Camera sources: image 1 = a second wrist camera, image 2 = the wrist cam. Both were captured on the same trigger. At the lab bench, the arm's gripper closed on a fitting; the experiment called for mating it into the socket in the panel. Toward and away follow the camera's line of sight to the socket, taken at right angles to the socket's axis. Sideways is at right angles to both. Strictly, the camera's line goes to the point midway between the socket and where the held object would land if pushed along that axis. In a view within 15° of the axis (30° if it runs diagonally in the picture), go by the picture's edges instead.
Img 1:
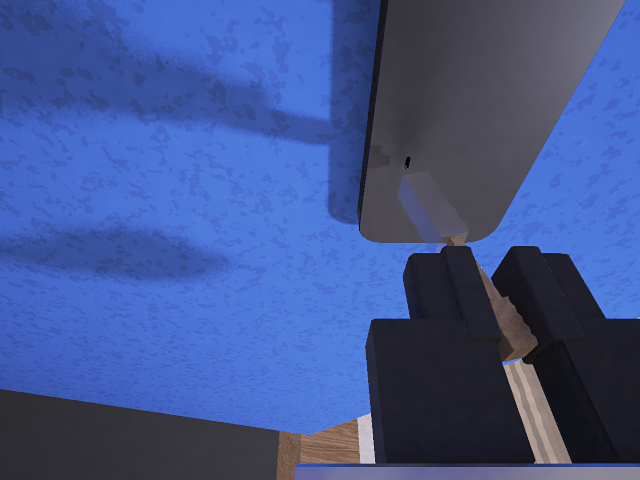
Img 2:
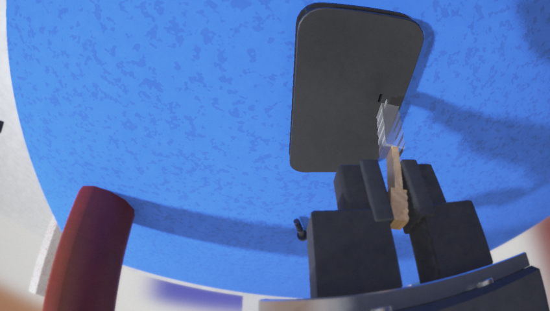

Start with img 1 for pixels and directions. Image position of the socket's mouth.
x=407, y=163
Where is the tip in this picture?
x=402, y=169
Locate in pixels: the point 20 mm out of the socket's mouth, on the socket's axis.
x=418, y=203
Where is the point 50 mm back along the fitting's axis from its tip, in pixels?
x=482, y=294
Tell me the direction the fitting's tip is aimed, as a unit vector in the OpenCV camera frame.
[-0.24, -0.74, 0.63]
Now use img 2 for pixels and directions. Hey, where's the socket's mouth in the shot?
x=380, y=98
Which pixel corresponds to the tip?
x=385, y=102
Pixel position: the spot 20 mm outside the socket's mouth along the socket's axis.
x=393, y=125
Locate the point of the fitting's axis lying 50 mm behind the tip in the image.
x=394, y=186
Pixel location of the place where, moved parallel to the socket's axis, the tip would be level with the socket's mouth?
x=383, y=98
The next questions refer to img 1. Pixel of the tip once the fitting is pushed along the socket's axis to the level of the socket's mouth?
x=401, y=163
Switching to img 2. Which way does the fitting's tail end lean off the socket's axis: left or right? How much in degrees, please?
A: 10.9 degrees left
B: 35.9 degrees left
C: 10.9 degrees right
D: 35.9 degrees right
A
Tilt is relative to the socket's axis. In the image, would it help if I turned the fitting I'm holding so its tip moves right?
No
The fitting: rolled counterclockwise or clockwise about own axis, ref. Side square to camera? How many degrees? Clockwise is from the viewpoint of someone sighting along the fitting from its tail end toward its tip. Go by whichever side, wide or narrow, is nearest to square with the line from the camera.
Can't tell exactly from this view: probably between 42.0 degrees clockwise and 8.0 degrees clockwise. A closer look or another angle would help.
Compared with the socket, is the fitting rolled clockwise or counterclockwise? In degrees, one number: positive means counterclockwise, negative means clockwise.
0.0
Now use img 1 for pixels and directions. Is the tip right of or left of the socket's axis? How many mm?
Left, 2 mm
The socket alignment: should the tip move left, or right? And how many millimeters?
Right, 2 mm
